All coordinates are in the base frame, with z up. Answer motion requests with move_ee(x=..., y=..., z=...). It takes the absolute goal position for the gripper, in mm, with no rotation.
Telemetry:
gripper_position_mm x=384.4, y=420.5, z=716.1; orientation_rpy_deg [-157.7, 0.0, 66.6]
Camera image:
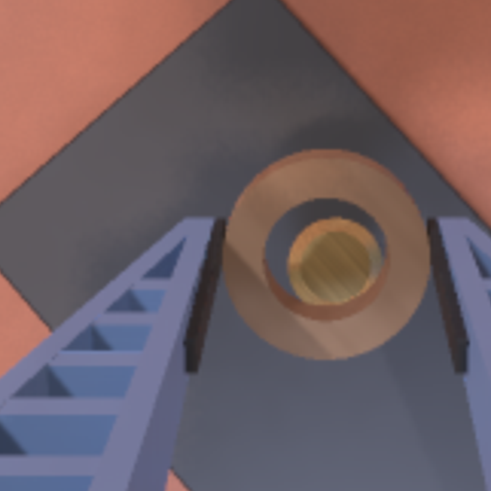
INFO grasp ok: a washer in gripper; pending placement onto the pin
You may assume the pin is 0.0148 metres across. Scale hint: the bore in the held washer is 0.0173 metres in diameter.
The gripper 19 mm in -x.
move_ee(x=365.4, y=420.5, z=716.1)
